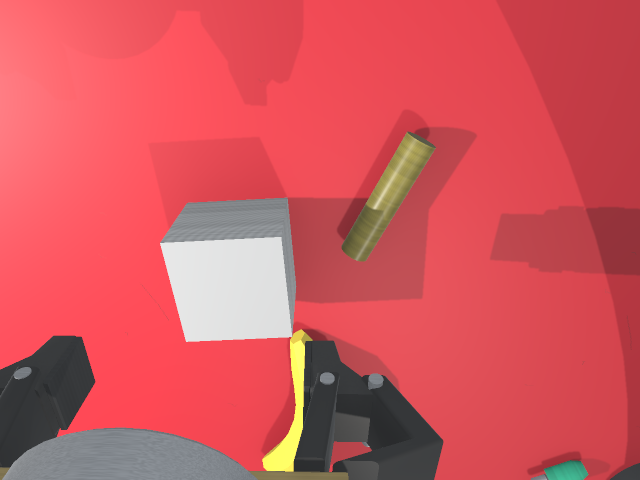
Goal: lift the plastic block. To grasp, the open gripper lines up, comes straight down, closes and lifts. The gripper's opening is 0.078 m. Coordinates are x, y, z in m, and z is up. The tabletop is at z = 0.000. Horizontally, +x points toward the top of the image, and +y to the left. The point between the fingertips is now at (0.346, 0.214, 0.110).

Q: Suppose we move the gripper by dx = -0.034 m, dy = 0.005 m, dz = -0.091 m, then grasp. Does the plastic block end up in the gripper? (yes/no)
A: yes

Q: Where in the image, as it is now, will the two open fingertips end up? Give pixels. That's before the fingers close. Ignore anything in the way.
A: (169, 290) and (302, 293)
